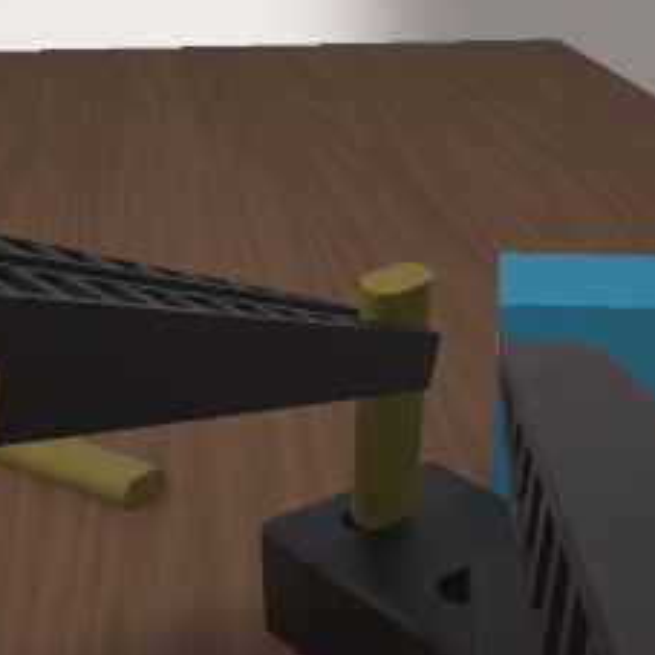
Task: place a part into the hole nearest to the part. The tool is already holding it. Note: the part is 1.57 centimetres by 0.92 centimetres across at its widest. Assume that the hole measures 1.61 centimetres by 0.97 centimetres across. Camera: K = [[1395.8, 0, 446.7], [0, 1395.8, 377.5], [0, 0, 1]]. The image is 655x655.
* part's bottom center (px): (384, 510)
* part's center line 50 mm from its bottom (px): (394, 313)
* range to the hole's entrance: 31.1 cm
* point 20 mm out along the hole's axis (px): (374, 431)
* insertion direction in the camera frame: [-0.01, 0.92, 0.38]
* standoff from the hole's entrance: 2.2 mm
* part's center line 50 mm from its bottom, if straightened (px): (383, 294)
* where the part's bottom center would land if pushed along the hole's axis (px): (384, 519)
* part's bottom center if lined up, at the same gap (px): (375, 504)
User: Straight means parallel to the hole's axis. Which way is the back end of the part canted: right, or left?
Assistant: It's canted right.
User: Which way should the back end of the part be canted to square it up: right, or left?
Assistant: It should be canted left.
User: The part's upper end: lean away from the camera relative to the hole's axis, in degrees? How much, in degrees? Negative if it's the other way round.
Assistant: -11
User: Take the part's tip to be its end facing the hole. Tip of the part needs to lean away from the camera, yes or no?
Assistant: No
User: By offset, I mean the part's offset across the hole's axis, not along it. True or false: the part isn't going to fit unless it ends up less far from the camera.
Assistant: False
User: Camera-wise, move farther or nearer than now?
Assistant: Farther
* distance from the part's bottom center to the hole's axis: 3.5 mm
